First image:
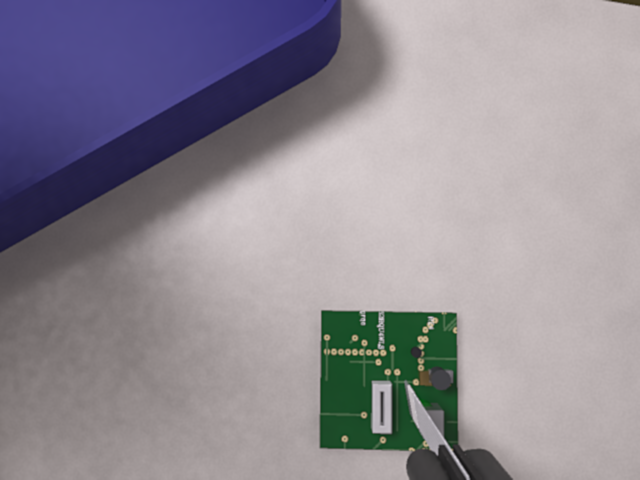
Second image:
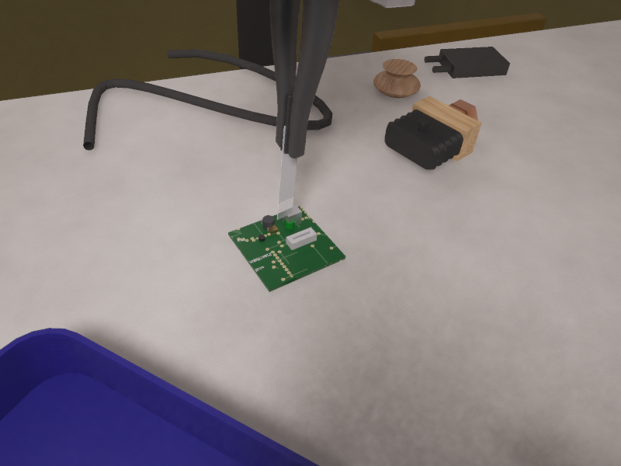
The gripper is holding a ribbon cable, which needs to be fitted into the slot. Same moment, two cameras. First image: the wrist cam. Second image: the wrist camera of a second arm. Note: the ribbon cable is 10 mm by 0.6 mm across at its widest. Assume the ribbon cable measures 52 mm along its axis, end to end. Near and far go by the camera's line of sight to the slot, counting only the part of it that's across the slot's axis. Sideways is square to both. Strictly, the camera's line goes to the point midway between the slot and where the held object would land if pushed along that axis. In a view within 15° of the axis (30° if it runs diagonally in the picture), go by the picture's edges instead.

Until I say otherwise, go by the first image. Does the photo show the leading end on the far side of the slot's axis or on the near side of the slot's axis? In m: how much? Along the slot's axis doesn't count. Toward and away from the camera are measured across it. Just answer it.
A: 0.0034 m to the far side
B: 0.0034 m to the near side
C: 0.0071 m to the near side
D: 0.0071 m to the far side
B

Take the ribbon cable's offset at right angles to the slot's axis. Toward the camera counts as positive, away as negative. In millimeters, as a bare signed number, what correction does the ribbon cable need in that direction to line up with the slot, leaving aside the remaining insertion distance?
-3.4

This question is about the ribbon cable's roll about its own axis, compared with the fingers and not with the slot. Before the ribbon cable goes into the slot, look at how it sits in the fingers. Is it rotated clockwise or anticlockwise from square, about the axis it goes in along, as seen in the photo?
It's rotated anticlockwise from square.

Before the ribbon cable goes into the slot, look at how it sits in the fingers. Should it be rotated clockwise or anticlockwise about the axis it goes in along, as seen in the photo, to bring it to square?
It should be rotated clockwise.

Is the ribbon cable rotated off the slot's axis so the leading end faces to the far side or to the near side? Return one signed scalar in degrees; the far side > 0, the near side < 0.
-6

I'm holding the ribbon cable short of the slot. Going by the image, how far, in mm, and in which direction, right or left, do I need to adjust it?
8.8 mm, left

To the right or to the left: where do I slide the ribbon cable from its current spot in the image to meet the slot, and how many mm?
To the left, 8.8 mm

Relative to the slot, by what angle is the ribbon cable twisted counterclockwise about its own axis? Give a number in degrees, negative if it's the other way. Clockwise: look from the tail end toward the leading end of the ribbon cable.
11

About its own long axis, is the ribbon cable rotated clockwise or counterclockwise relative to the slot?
counterclockwise
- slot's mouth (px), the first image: (382, 409)
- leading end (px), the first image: (408, 397)
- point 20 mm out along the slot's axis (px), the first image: (390, 430)
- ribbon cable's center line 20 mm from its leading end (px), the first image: (425, 426)
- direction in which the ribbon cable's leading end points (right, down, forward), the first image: [-0.02, -0.01, 1.00]
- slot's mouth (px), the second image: (301, 234)
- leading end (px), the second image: (284, 216)
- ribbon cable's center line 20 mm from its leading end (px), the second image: (287, 183)
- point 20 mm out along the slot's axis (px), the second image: (303, 206)
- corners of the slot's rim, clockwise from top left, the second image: (292, 237), (309, 230), (310, 232), (293, 239)
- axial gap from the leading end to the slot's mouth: 0.0113 m
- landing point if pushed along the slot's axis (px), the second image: (284, 232)
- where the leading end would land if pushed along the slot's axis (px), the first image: (402, 387)

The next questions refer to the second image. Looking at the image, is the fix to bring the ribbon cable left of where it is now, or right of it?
The fix is to bring it right.

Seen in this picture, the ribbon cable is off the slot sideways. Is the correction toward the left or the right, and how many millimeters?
Toward the right, 9.3 mm

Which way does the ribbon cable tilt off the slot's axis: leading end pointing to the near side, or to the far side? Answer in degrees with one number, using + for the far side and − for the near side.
-6

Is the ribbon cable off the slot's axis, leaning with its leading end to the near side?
yes
